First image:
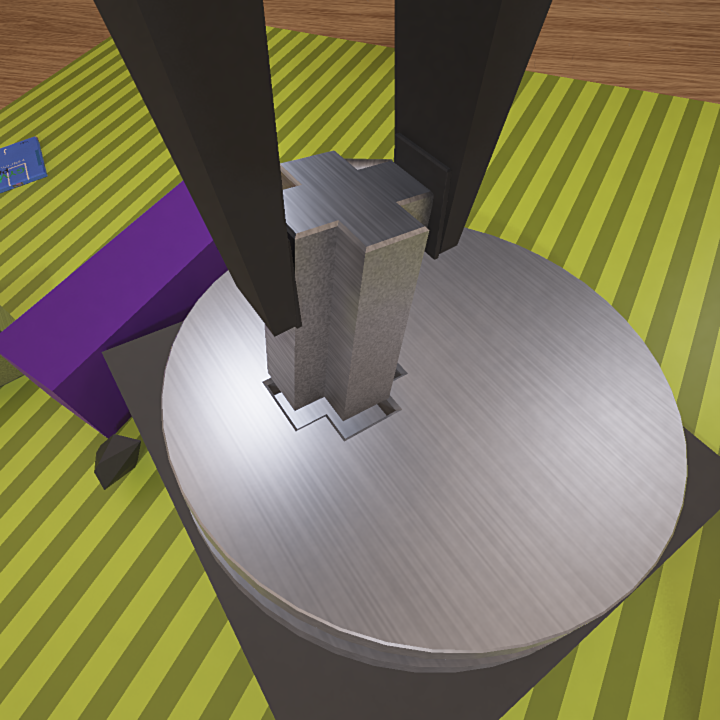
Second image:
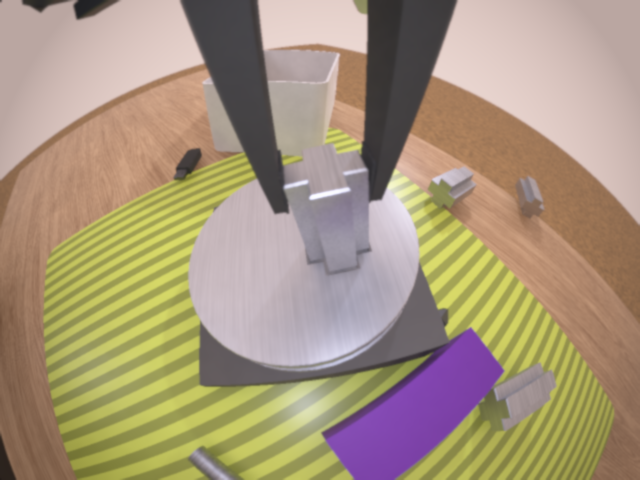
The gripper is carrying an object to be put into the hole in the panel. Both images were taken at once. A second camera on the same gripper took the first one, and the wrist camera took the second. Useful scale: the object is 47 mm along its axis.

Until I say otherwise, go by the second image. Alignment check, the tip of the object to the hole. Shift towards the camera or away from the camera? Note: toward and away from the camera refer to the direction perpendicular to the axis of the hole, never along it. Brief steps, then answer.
The second image: leading end at [337, 244], hole at [336, 244]
The first image: leading end at [332, 369], hole at [336, 377]
Let g be the gap along the axis, d the offset away from the second image's camera, and s the offset to the right in the second image
s ≈ 0.3 mm
In the second image it looks 0.2 mm out along the axis: 0.58 g + 0.82 d = 0.2
In the first image it looks 2.0 mm out along the axis: 0.61 g - 0.67 d - 0.41 s = 2.0
Solving: g = 2.1 mm, d = -1.2 mm
Answer: Away
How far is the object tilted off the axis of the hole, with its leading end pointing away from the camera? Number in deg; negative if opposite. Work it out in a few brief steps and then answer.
Leading end at [337, 244]
30 mm back along its center line: [329, 200]
If it were straight, that would be at [331, 200]
The difference has a component of 0.1 px towards the camera
At about 1.8 px/mm, that's 0.1 / 1.8 = 0.1 mm
Its back end leans asin(0.1 / 30) = 0° that way
Answer: 0
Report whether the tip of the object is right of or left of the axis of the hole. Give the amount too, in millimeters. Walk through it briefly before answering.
Leading end at [337, 244], hole at [336, 244]
Gap along the axis ≈ 2.0 mm
Pushed straight in, it lands at [337, 246]
Its miss has a component of 0.7 px right
Scale that way ≈ 2.04 px/mm
Offset = 0.7 / 2.04 = 0.3 mm
Answer: Right, 0.3 mm
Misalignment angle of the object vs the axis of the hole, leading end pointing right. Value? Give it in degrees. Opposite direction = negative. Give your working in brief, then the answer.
Leading end at [337, 244]
30 mm back along its center line: [329, 200]
If it were straight, that would be at [331, 200]
The difference has a component of 1.9 px left
At about 2.57 px/mm, that's 1.9 / 2.57 = 0.7 mm
Its back end leans asin(0.7 / 30) = 1° that way, so its leading end points right
Answer: +1
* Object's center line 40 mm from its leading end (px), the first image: [345, 227]
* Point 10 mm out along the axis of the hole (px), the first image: [337, 350]
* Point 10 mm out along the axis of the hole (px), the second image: [335, 232]
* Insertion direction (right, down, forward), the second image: [0.12, 0.58, 0.80]
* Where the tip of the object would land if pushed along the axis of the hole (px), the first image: [332, 374]
